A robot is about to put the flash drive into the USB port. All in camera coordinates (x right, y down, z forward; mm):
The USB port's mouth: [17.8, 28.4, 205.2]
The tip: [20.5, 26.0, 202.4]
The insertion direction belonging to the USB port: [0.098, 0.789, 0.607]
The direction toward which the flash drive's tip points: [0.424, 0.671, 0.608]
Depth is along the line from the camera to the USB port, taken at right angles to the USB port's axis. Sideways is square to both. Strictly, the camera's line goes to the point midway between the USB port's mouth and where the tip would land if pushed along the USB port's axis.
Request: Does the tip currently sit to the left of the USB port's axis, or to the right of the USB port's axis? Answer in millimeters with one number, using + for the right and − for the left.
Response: +3
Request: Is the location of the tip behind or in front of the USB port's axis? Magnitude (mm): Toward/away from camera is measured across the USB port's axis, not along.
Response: in front, 1 mm
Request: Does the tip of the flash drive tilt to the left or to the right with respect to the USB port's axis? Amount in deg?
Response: right, 19 degrees
